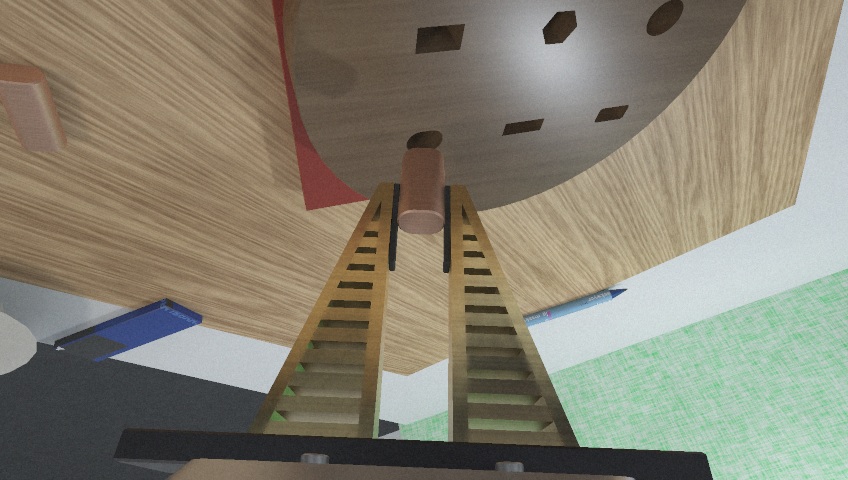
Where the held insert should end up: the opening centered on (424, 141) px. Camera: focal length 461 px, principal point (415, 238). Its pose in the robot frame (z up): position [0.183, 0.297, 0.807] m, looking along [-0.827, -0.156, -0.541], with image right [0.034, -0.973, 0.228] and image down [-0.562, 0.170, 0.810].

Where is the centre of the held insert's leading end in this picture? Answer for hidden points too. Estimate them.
(423, 159)

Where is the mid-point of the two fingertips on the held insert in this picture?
(422, 190)

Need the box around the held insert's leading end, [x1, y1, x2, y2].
[404, 148, 442, 170]

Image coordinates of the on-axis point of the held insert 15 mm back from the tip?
(422, 190)

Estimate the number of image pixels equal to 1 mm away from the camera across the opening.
1.8

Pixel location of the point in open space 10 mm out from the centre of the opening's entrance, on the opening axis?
(433, 160)

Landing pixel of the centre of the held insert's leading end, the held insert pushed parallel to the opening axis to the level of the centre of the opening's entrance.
(404, 115)

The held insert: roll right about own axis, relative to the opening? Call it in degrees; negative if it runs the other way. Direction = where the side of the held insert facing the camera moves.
-3

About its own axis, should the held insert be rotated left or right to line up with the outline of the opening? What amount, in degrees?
3 deg right

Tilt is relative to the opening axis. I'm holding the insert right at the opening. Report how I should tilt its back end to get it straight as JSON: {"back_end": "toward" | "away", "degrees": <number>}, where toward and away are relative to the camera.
{"back_end": "away", "degrees": 15}

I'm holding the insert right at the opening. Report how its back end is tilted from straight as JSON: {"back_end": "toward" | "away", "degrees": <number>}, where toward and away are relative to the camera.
{"back_end": "toward", "degrees": 15}

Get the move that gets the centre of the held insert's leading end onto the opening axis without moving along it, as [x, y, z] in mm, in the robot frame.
[-14.7, -8.2, -0.6]

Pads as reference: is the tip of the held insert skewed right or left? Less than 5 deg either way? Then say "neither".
neither

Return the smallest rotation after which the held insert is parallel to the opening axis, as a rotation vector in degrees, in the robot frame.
[19, -9, -1]

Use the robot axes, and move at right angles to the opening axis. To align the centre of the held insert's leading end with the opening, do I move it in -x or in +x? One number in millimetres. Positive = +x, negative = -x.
-14.7

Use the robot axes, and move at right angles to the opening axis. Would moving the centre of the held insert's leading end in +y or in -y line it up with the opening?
-y

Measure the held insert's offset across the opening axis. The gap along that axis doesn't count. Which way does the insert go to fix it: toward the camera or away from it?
Away from the camera, 16.6 mm.

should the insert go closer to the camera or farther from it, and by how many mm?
farther from the camera, 16.6 mm

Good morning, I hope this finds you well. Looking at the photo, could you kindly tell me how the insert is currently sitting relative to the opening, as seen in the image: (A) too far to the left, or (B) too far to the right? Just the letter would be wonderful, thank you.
A

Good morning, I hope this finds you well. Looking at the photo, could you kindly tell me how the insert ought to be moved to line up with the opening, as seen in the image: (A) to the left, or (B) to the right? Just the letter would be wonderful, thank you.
B

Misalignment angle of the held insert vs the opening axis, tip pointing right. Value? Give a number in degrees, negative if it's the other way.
15

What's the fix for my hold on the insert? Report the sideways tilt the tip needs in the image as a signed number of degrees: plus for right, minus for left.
-15°

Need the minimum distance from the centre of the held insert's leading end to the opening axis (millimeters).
16.8
